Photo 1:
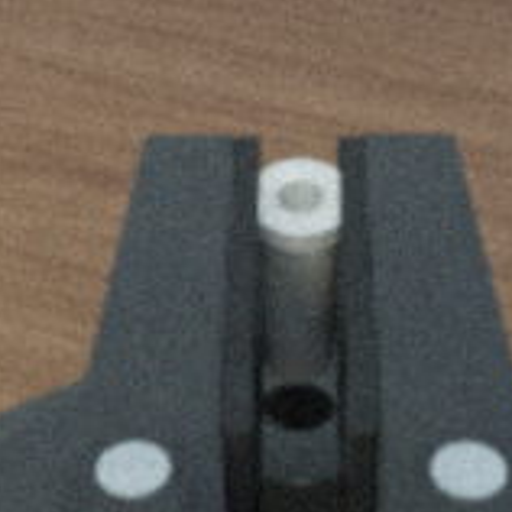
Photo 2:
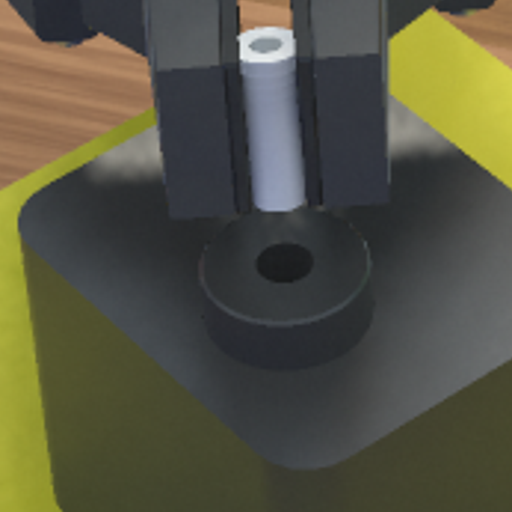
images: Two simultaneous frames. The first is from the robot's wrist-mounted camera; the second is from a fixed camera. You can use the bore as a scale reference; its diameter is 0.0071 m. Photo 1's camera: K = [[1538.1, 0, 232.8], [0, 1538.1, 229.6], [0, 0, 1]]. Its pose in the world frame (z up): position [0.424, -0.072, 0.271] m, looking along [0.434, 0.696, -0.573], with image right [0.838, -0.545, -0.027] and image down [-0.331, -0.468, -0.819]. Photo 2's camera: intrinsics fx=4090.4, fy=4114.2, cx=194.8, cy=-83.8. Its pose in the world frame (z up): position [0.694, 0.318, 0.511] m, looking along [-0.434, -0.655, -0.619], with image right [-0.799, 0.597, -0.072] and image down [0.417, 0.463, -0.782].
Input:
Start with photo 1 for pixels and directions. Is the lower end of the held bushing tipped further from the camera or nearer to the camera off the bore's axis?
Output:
Further
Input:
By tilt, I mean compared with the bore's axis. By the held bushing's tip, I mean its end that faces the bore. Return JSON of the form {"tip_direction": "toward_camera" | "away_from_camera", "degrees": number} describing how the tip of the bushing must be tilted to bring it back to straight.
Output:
{"tip_direction": "toward_camera", "degrees": 11.6}
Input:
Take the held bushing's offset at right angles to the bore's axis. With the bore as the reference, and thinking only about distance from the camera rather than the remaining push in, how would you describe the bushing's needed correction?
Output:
Further from the camera
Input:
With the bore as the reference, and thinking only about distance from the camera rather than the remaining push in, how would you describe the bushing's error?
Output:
Closer to the camera than the target
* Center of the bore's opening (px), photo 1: (298, 406)
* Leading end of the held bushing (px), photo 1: (298, 356)
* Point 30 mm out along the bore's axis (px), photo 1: (297, 141)
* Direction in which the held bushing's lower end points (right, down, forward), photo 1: [0.02, 0.69, 0.73]
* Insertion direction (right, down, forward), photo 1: [0.03, 0.82, 0.57]
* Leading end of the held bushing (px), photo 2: (279, 198)
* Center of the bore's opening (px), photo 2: (284, 262)
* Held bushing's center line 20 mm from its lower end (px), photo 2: (266, 51)
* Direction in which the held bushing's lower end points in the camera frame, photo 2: [0.09, 0.89, 0.45]
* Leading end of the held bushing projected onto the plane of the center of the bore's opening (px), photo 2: (283, 248)
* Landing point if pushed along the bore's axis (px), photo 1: (299, 423)
